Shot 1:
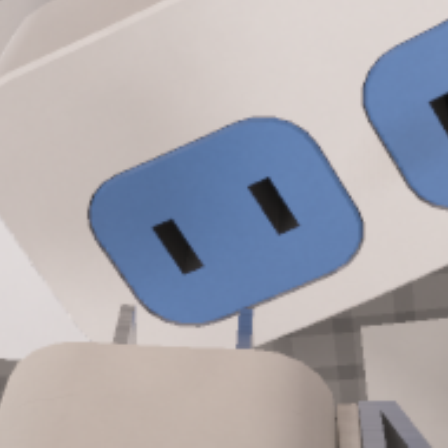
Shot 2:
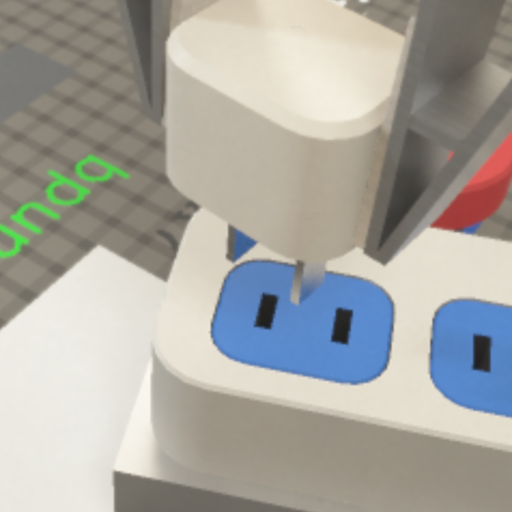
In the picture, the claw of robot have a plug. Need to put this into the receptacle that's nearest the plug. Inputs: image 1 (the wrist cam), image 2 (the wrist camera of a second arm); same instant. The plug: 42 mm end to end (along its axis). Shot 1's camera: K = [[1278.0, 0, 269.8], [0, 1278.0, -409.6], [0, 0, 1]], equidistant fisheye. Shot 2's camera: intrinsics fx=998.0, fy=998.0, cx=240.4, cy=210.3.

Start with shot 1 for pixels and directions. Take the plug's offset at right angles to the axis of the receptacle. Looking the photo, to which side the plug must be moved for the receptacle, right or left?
Right

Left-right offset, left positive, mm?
2.6 mm

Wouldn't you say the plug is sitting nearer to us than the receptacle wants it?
No

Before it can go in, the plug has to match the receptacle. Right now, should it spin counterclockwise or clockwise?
counterclockwise
